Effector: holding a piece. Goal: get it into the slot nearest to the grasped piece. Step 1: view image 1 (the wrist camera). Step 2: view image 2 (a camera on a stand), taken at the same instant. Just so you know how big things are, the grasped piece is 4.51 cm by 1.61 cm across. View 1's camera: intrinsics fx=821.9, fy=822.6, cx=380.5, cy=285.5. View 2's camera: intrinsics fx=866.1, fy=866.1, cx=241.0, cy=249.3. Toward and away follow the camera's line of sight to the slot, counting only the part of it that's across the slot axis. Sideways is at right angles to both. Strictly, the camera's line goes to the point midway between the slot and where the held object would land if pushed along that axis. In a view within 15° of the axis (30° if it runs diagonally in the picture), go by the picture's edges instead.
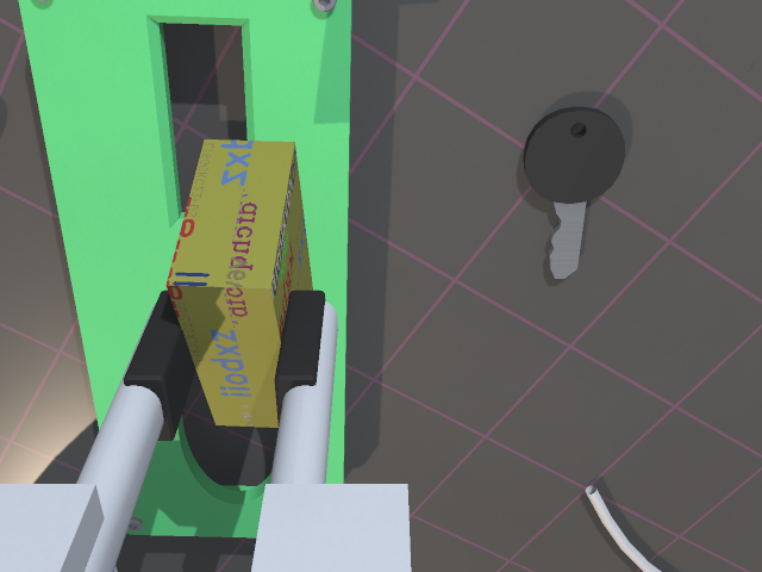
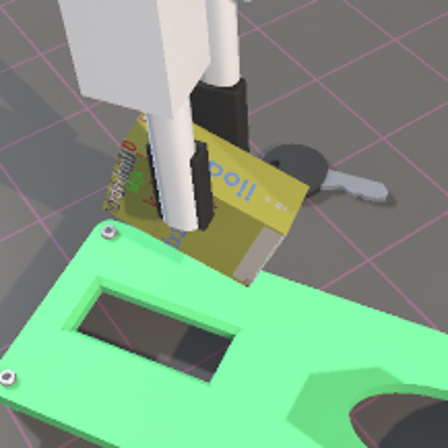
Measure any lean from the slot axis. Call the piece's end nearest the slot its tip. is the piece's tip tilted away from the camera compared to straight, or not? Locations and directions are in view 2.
yes
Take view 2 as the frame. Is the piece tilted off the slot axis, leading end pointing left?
Yes
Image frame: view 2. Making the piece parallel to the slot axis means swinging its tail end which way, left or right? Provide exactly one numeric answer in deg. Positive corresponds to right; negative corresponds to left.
-16
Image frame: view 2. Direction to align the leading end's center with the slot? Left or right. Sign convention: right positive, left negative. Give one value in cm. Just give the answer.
-1.5
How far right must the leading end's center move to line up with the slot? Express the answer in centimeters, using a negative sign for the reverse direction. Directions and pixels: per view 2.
-1.5
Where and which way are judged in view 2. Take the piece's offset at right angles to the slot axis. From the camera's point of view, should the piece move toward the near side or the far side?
Toward the near side.
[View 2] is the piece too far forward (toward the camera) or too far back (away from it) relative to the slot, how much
too far back, 10 mm
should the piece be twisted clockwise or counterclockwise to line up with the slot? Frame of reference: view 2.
clockwise
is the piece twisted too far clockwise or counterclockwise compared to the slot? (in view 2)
counterclockwise
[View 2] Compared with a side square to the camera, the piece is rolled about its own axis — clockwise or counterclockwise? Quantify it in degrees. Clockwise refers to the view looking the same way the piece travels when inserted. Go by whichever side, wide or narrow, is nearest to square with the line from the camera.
Clockwise, 3 degrees
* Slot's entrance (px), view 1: (206, 131)
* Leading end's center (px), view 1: (265, 225)
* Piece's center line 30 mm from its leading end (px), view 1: (241, 353)
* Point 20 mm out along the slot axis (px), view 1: (188, 166)
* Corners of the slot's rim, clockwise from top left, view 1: (156, 25), (240, 28), (250, 224), (177, 222)
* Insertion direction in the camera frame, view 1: [0.00, -0.52, 0.85]
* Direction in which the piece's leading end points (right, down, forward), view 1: [0.05, -0.79, 0.61]
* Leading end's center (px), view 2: (188, 226)
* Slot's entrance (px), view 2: (151, 328)
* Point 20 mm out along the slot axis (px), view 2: (143, 289)
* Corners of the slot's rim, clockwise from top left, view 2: (99, 281), (235, 331), (209, 379), (69, 325)
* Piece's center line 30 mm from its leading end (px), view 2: (214, 171)
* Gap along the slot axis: 3.2 cm
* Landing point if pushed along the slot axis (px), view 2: (197, 293)
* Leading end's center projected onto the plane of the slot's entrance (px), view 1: (281, 162)
